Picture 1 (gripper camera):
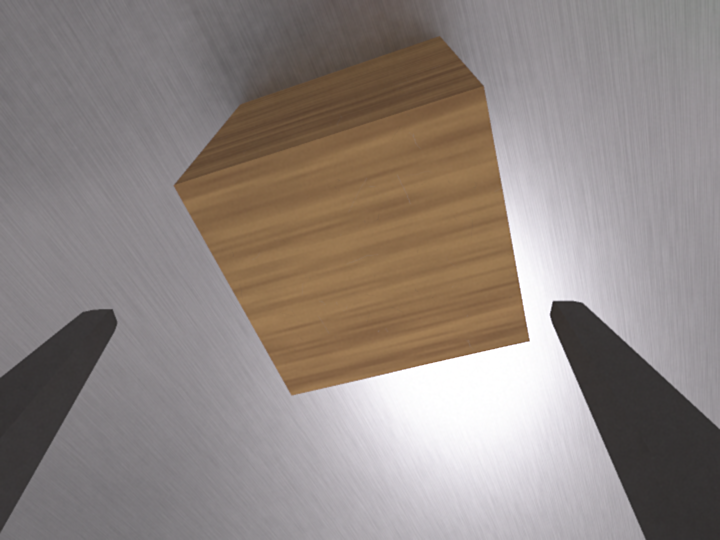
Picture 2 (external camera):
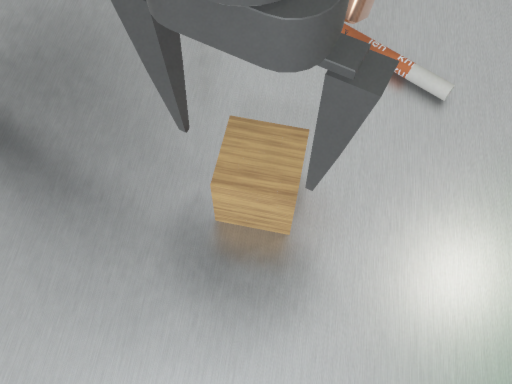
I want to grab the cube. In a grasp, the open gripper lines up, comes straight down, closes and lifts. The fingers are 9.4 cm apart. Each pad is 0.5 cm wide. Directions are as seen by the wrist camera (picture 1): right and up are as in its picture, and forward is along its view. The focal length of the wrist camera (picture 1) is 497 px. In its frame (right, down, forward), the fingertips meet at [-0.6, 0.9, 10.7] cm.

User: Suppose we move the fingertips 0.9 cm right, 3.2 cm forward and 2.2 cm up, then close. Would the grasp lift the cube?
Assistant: Yes.

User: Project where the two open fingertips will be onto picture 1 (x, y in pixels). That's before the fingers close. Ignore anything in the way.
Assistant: [203, 227] and [539, 219]

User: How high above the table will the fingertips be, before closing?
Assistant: 2.4 cm

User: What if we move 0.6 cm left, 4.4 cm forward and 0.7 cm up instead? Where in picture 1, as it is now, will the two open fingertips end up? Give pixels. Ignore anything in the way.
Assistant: [167, 281] and [475, 275]

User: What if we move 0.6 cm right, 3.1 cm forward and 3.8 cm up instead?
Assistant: [191, 170] and [529, 162]

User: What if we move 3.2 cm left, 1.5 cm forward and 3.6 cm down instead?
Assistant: [18, 454] and [397, 449]

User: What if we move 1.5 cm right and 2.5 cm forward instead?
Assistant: [216, 306] and [570, 299]

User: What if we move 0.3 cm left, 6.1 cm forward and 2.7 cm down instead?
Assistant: [194, 377] and [471, 373]
